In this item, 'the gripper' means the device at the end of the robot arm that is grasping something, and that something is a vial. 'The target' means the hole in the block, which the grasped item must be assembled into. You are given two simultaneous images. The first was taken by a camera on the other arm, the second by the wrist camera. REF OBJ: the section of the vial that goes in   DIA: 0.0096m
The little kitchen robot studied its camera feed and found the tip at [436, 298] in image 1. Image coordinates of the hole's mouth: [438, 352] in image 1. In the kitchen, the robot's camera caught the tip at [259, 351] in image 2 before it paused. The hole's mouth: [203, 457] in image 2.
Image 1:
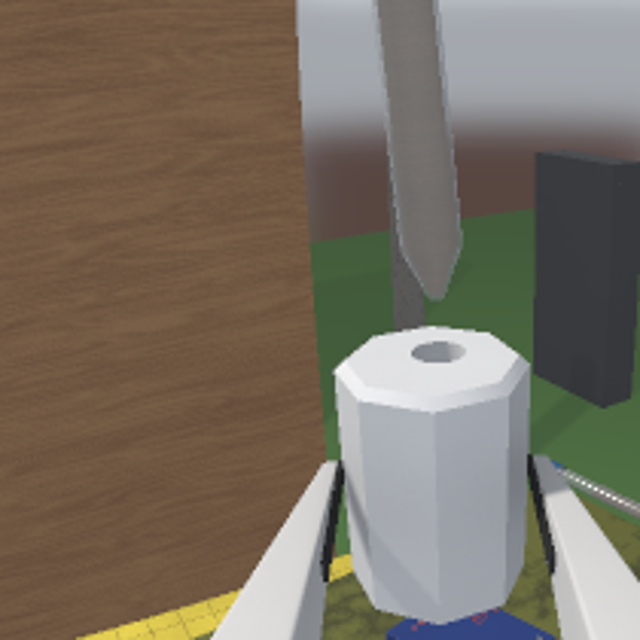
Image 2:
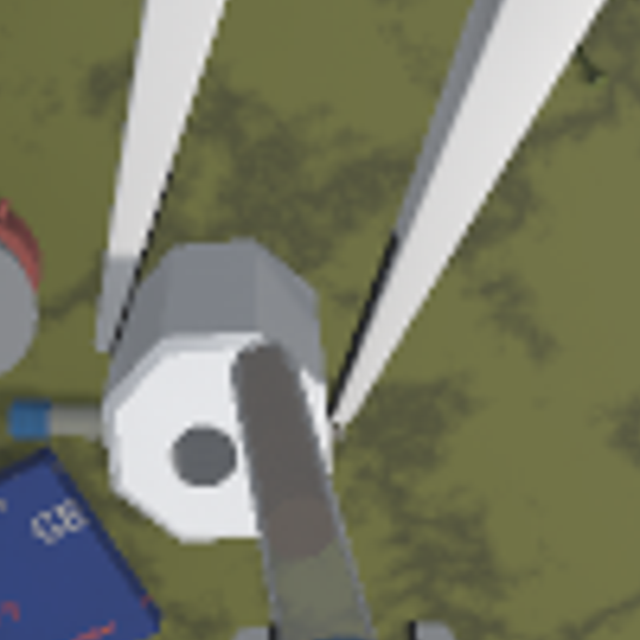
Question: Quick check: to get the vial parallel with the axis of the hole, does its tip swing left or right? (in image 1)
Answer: left
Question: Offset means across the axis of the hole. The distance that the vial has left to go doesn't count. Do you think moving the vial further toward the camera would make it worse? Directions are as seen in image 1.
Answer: Yes
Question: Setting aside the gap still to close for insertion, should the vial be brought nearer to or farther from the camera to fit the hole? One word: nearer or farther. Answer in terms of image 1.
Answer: farther
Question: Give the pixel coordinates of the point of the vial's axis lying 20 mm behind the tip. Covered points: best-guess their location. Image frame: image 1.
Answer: [423, 174]
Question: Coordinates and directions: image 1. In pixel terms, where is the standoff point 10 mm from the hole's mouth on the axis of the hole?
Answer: [437, 304]
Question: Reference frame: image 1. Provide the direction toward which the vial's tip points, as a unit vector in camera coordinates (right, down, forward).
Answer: [0.10, 0.91, 0.39]
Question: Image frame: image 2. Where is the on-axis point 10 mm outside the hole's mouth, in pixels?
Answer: [202, 483]
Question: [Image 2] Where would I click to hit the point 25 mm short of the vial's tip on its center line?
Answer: [275, 418]
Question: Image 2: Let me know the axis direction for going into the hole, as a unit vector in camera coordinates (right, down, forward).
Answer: [-0.04, -0.37, 0.93]
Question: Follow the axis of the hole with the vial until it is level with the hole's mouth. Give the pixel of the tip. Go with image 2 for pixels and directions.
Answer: [259, 304]
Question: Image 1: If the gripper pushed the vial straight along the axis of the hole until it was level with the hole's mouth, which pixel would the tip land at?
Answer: [440, 415]
